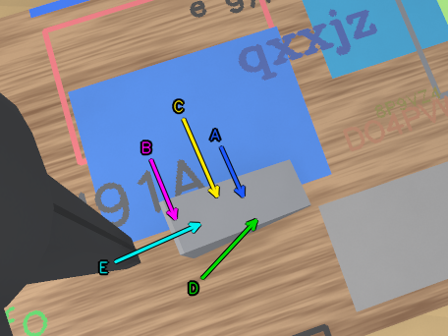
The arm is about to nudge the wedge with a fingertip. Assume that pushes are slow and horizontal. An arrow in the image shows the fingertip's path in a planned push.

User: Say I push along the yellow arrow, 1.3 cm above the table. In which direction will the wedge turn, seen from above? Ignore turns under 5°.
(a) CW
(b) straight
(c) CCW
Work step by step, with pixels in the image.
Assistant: The push goes from (183, 119) to (216, 195).
In the image, it goes mostly down.
The center of mass is at (224, 212).
The push's line passes through the center of mass.
Pushing down, through the center of mass, slides it with almost no turn.
Answer: b
